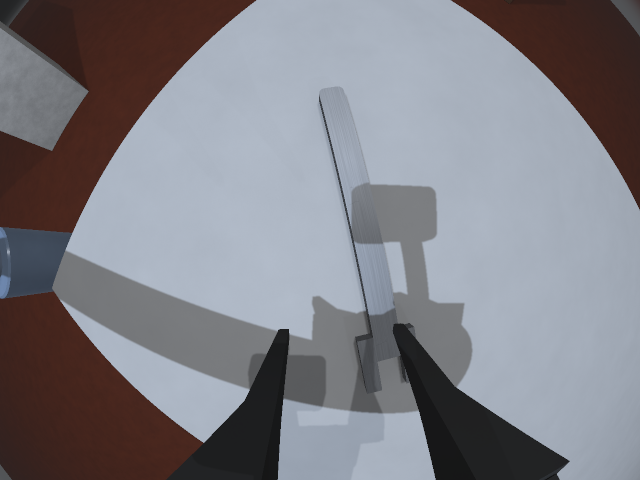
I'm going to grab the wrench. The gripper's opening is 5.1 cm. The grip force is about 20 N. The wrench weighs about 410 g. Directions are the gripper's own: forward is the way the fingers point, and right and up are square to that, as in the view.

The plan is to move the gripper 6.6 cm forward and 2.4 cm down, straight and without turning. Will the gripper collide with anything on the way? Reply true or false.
true

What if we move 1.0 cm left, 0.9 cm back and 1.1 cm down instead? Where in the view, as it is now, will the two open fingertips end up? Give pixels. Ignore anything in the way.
(269, 361) and (375, 357)

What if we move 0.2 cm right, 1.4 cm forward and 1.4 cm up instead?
(294, 293) and (393, 289)

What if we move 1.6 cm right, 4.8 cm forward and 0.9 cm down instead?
(321, 298) and (397, 294)

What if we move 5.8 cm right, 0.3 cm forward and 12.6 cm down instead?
(379, 446) and (439, 436)
